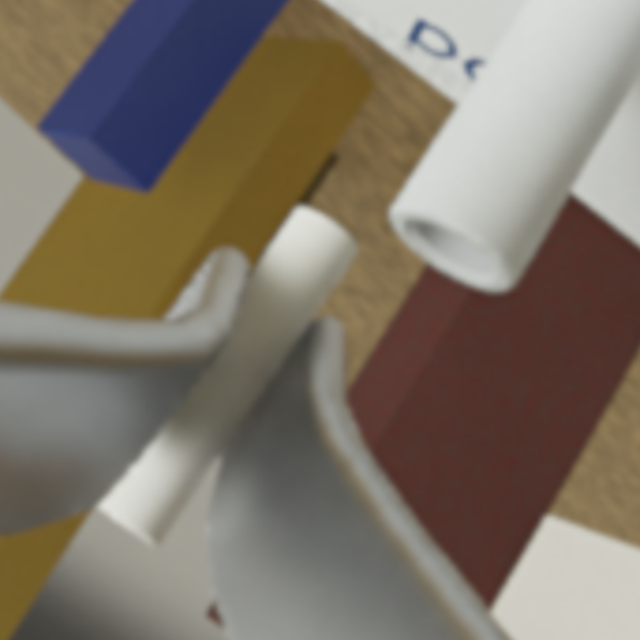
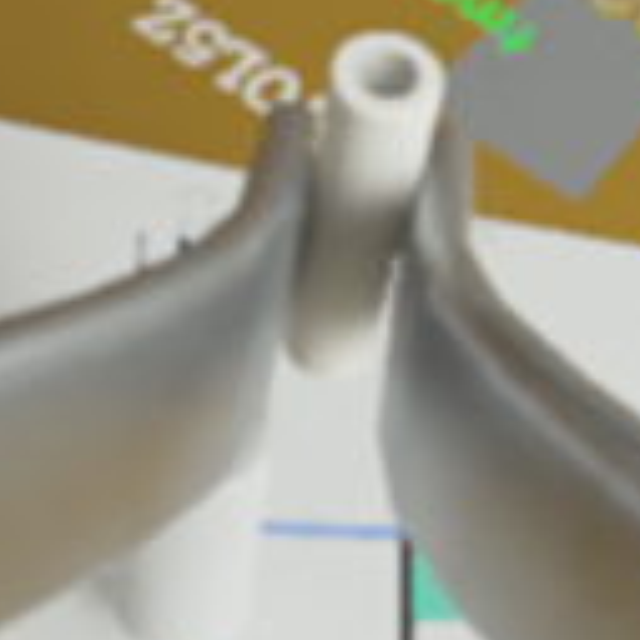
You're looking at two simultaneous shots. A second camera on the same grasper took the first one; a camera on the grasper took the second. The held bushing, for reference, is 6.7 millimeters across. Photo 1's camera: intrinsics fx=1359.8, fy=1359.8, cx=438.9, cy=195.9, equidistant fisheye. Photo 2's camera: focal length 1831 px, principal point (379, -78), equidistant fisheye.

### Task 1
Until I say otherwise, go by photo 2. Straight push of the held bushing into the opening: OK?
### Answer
No. Move the held bushing 9 mm left and 6 mm towards the camera. Then guide it straight in.
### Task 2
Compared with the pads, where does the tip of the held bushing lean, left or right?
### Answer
Left
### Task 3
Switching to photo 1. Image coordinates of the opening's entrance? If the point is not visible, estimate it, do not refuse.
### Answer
(450, 251)
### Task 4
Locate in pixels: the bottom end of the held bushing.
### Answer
(327, 231)
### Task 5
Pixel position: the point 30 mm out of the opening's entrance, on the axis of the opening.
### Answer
(263, 550)
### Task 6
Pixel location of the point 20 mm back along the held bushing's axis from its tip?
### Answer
(199, 416)
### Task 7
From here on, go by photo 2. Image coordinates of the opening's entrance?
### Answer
(188, 420)
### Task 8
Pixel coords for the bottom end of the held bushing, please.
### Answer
(327, 341)
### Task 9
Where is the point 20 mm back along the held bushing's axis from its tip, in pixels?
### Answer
(362, 184)
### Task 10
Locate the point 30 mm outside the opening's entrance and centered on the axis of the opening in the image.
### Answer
(203, 180)
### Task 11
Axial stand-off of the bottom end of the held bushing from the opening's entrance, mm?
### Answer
3 mm
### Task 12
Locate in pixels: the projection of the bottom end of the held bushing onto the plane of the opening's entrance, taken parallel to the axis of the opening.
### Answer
(324, 361)
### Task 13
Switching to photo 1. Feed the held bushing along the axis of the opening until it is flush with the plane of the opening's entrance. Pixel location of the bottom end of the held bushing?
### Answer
(344, 205)
